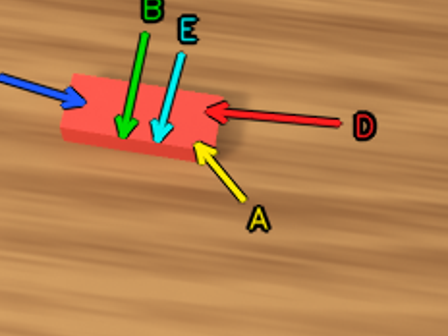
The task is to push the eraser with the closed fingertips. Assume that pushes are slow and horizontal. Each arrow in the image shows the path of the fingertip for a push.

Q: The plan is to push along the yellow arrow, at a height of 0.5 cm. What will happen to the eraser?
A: It slides, and turns counterclockwise by about 10° (seen from above).
